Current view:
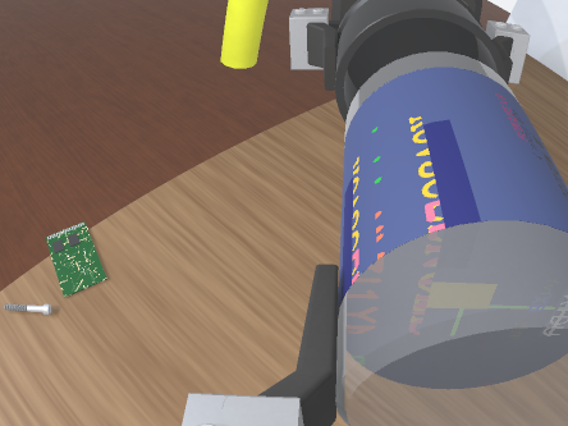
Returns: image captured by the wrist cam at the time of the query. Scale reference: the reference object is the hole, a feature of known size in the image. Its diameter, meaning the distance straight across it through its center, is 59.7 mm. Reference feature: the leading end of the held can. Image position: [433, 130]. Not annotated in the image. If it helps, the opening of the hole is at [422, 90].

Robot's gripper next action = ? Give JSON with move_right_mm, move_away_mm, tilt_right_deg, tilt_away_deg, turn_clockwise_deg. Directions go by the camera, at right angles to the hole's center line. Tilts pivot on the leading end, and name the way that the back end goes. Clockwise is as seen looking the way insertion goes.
{"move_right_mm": 0.2, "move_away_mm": -0.4, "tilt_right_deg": 0, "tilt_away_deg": 0, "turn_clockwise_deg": 0}
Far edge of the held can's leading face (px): [449, 191]
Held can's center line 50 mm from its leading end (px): [459, 234]
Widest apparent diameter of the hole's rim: 155 px
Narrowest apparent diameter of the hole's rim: 135 px
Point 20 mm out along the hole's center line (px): [429, 115]
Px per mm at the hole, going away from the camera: 2.3
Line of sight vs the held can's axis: 31 degrees
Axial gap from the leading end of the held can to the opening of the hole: 30.1 mm
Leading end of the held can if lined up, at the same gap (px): [434, 129]
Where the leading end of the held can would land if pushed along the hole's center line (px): [422, 91]
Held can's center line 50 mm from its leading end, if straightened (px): [460, 234]
